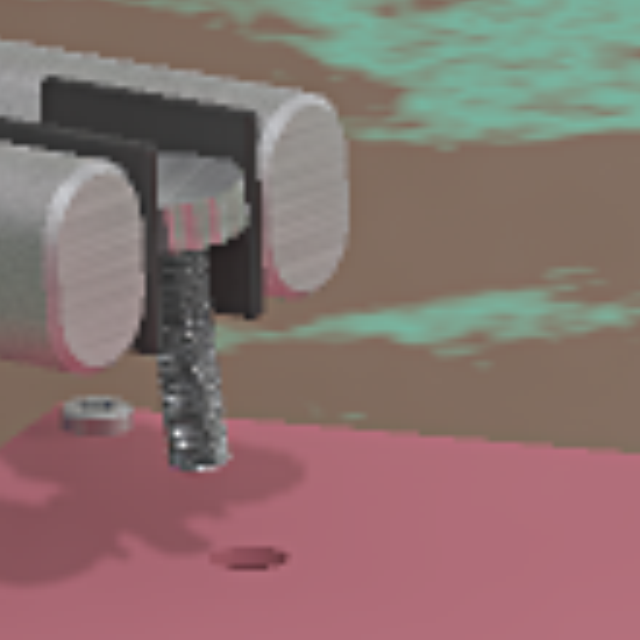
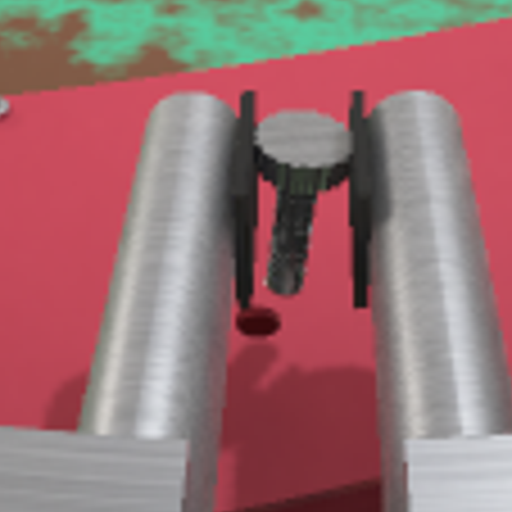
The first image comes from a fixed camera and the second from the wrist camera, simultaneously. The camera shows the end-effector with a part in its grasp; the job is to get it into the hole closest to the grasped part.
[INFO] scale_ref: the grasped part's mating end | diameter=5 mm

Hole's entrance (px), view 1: (249, 558)
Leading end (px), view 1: (199, 462)
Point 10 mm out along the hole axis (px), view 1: (245, 438)
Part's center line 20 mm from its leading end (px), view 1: (170, 225)
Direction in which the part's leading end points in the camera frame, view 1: [0.03, 0.89, 0.46]
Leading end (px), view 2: (284, 284)
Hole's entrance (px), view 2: (258, 321)
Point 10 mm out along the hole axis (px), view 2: (256, 267)
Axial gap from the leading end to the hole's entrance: 8.6 mm
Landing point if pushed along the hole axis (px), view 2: (285, 331)
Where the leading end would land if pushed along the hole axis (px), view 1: (202, 565)

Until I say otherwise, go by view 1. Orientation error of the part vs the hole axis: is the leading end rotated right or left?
Right

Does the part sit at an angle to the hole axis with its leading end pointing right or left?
Right

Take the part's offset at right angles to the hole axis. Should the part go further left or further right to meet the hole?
right

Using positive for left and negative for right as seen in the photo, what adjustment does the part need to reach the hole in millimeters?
-3.7 mm

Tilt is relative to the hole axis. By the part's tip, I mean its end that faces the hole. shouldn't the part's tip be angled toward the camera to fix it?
yes
